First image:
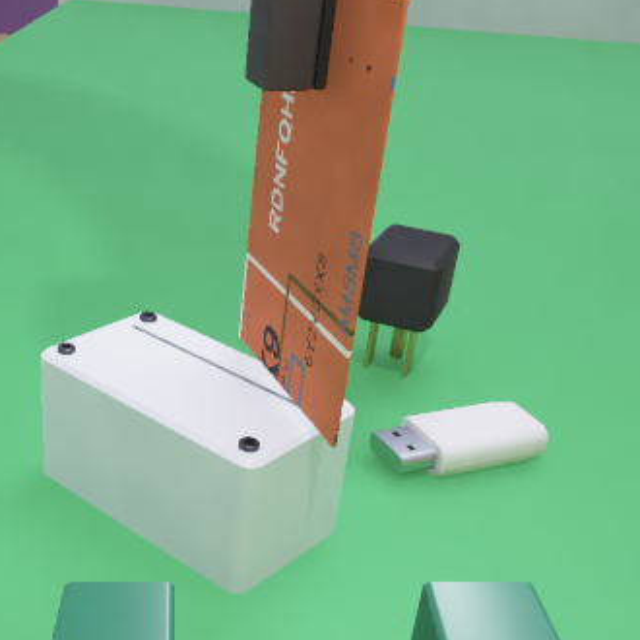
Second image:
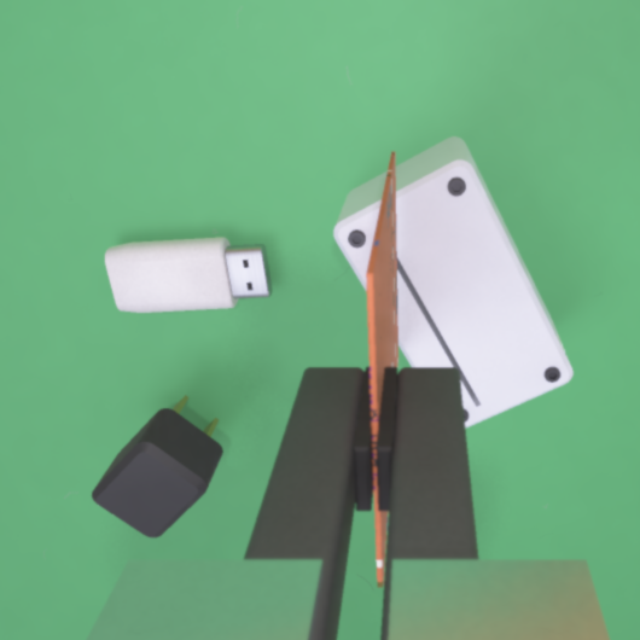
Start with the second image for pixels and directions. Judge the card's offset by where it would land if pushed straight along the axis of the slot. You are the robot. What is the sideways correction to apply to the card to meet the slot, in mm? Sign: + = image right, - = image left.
+10.7 mm
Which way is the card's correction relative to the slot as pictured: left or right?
Right
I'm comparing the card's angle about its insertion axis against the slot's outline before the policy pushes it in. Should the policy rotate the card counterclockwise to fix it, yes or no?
Yes.
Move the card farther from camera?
Yes
